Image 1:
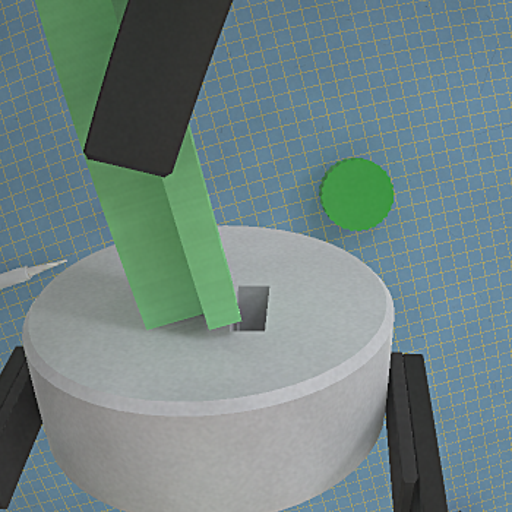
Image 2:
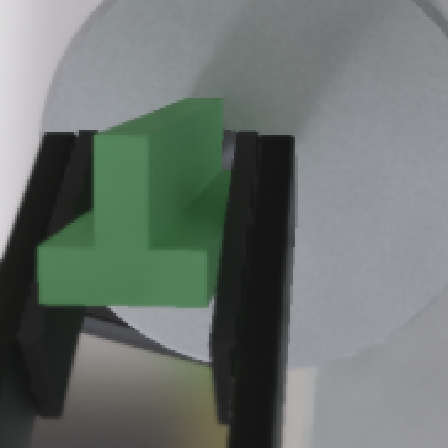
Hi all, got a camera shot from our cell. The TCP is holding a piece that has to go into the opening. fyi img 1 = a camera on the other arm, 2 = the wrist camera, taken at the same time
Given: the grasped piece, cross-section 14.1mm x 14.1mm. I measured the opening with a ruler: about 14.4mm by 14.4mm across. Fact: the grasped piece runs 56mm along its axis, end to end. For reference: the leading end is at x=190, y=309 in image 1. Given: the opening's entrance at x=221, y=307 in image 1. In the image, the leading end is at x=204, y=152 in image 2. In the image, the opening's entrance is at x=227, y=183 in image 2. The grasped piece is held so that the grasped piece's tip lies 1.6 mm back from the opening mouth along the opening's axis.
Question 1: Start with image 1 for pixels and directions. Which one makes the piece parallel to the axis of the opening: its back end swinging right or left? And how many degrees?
Right, 12°
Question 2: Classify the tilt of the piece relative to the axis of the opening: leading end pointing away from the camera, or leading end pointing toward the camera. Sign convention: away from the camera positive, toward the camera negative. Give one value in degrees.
2
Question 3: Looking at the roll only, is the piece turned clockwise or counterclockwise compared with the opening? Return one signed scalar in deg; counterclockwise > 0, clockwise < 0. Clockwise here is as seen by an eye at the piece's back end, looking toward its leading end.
12
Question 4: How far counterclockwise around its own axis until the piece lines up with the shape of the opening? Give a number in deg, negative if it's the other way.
-12
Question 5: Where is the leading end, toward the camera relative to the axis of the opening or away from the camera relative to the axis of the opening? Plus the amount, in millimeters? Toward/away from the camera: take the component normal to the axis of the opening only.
Toward, 2.9 mm
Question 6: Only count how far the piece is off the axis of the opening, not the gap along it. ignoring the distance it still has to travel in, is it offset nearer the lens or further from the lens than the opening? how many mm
nearer the lens, 2.9 mm
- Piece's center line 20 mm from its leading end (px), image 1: x=152, y=189
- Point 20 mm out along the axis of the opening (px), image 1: x=215, y=185
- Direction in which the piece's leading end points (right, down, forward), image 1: [0.16, 0.75, 0.64]
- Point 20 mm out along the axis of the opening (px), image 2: x=214, y=240
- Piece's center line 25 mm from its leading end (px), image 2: x=176, y=175
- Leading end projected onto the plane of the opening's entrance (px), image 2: x=205, y=148
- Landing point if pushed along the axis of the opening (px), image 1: x=191, y=319
